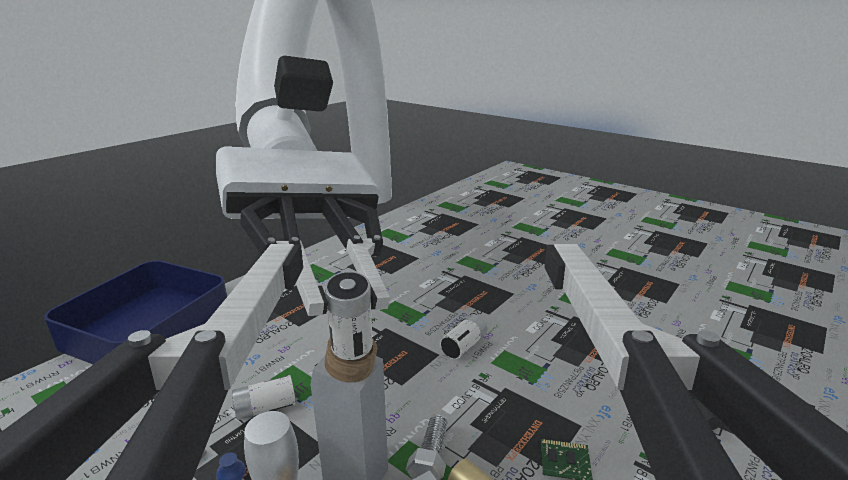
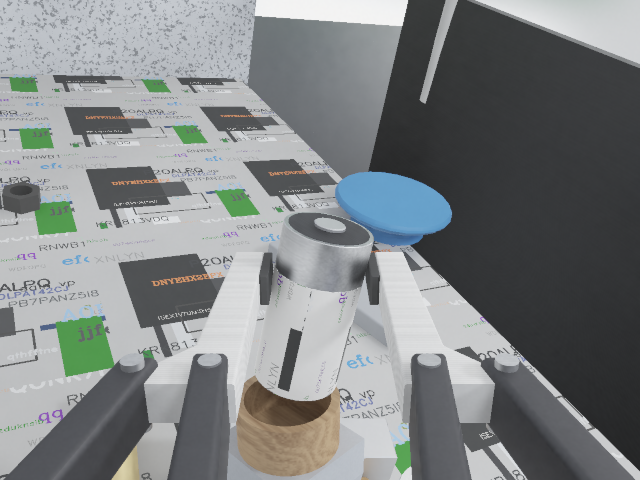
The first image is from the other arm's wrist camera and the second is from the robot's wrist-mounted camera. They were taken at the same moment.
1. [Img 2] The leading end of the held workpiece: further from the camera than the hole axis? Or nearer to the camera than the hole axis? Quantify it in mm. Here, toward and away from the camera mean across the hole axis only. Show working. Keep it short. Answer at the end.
Img 2: tip at (295, 375), hole at (287, 397)
Img 1: tip at (351, 344), hole at (352, 346)
Let g be the gap along the axis, d the offset away from img 2's camera, and s the offset to the right in img 2
s ≈ 2.5 mm
In img 2 it looks 6.5 mm out along the axis: 0.8 g + 0.6 d - 0.01 s = 6.5
In img 1 it looks 0.9 mm out along the axis: 0.73 g - 0.6 d - 0.31 s = 0.9
Solving: g = 5.4 mm, d = 3.7 mm
=> Further, 3.7 mm

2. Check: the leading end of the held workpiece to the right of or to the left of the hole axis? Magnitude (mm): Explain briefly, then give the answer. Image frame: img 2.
Tip at (295, 375), hole at (287, 397)
Gap along the axis ≈ 5.4 mm
Pushed straight in, it lands at (295, 390)
Its miss has a component of 8.2 px to the right
Scale that way ≈ 3.21 px/mm
Offset = 8.2 / 3.21 = 2.6 mm
=> Right, 2.6 mm

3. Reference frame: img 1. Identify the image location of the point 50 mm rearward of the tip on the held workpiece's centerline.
(347, 285)

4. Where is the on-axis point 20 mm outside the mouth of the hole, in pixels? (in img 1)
(357, 322)

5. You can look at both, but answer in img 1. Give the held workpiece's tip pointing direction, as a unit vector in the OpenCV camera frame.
[-0.03, 0.81, 0.59]

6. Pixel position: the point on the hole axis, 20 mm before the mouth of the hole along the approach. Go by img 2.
(286, 341)

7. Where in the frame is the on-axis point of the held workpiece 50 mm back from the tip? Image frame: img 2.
(329, 227)

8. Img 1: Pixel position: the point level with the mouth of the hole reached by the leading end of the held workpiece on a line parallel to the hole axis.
(350, 350)

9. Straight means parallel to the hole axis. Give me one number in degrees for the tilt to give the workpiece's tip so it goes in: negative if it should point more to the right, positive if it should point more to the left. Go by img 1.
+10°
